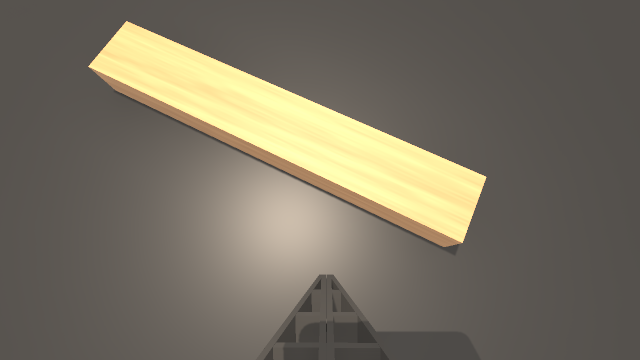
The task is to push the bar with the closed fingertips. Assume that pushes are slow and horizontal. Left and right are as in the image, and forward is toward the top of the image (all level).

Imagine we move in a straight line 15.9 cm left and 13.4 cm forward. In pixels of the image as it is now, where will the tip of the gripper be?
(80, 65)

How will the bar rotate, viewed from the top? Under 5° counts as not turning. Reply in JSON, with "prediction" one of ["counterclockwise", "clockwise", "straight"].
{"prediction": "straight"}

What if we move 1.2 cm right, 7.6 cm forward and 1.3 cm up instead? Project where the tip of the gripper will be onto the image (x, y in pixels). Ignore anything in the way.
(347, 135)

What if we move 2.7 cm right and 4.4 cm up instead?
(398, 285)

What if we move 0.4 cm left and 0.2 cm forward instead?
(318, 278)
